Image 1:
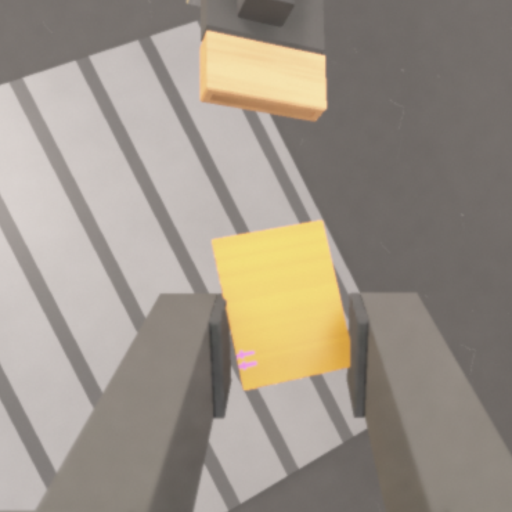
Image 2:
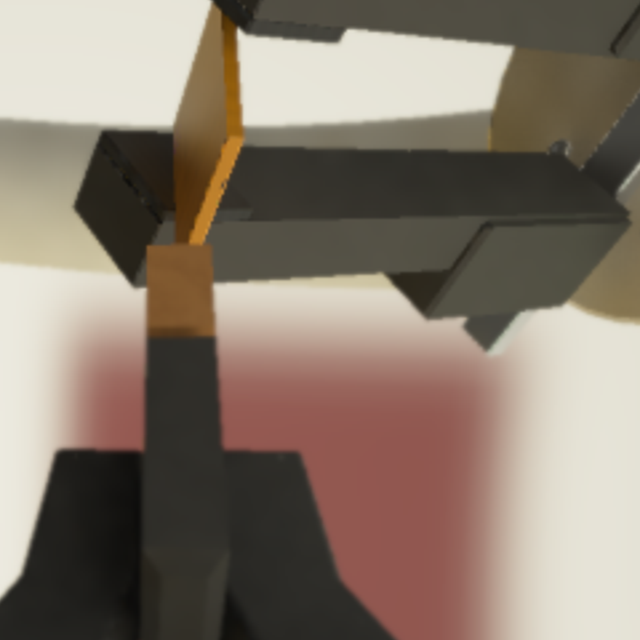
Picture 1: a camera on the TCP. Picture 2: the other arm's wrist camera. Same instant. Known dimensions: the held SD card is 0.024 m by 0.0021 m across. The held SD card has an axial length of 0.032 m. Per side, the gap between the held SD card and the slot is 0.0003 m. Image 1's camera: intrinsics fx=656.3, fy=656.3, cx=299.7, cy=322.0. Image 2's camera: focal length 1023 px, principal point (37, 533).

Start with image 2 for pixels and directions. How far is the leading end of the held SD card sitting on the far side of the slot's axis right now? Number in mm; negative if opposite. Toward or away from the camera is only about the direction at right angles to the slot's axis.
+2
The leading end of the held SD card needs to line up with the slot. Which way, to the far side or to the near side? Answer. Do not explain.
near side
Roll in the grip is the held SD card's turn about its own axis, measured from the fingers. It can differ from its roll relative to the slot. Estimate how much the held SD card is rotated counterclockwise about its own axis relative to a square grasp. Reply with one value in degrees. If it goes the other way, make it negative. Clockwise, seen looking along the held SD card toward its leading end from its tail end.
-8
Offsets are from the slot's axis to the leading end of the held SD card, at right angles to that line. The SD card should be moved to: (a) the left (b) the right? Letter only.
a
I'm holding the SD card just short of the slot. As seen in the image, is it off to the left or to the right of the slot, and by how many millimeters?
To the right, 5 mm
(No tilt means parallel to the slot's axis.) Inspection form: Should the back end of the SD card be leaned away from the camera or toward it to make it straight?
The back end should be leaned 12° away from the camera.
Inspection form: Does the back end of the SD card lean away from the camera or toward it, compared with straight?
The back end leans 12° toward the camera.
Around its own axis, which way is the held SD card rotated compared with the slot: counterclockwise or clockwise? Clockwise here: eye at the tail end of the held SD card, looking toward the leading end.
counterclockwise
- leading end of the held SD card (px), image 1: (267, 230)
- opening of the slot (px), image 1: (264, 106)
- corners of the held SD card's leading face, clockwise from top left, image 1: (211, 239), (322, 219), (320, 222), (211, 241)
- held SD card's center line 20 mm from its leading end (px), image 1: (287, 322)
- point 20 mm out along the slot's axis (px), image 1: (265, 189)
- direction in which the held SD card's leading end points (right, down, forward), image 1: [-0.22, -0.97, 0.09]
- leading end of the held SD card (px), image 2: (207, 212)
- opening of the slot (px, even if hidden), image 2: (173, 355)
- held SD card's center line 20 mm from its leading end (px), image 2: (203, 110)
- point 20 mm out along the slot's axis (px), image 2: (172, 252)
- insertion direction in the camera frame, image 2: [-0.08, 0.74, -0.66]
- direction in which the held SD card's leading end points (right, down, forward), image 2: [-0.06, 0.87, -0.49]
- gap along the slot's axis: 31 mm
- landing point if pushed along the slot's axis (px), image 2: (215, 363)
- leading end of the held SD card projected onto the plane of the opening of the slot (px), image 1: (265, 95)
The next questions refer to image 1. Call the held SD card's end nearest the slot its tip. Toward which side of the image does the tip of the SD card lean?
Left
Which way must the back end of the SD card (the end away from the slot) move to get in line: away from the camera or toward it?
Toward it
